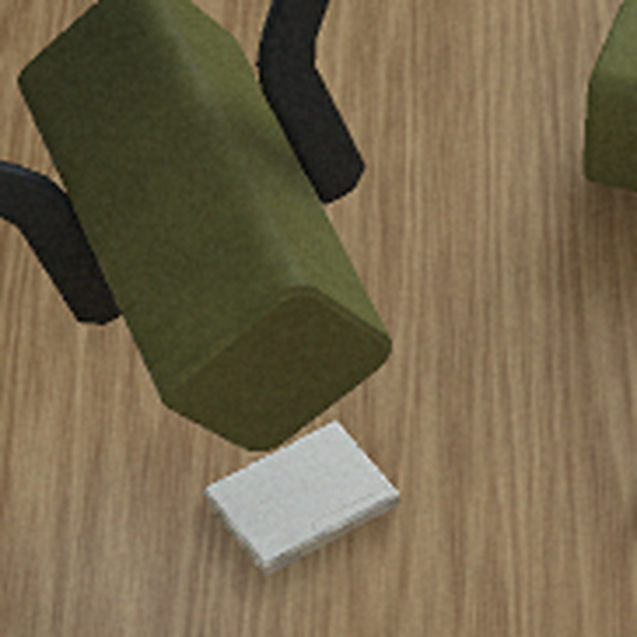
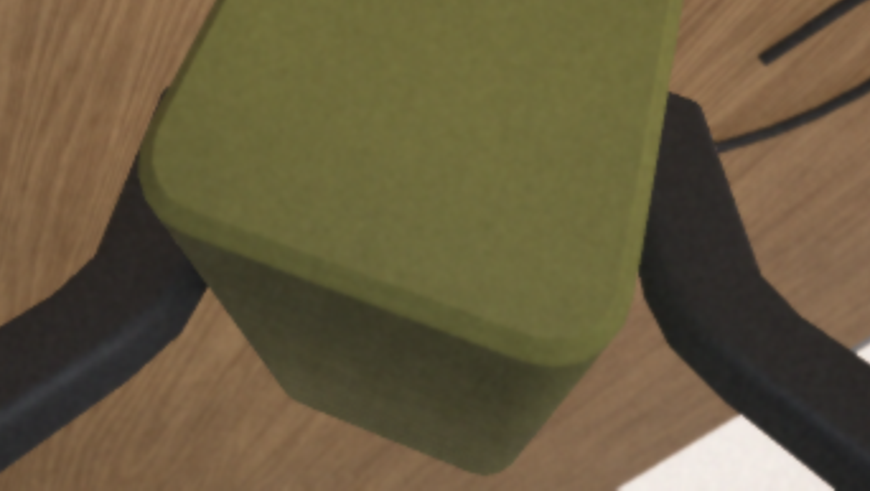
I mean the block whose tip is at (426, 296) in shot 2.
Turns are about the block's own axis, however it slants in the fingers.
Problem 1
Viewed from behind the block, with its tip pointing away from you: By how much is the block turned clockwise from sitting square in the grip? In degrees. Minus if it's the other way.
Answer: +17

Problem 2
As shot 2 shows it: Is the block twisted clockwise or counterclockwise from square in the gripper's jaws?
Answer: clockwise

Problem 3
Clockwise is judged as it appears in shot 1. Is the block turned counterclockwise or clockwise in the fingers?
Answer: counterclockwise

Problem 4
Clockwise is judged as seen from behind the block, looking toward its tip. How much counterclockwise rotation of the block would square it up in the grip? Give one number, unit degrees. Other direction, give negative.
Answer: +17
